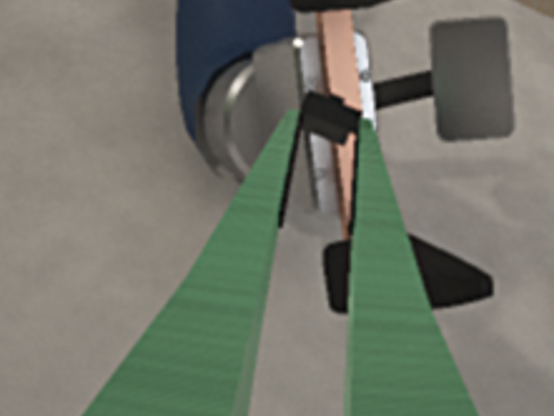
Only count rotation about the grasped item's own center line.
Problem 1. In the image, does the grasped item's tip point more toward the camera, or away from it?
away
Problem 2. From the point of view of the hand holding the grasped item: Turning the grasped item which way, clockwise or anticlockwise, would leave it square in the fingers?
anticlockwise
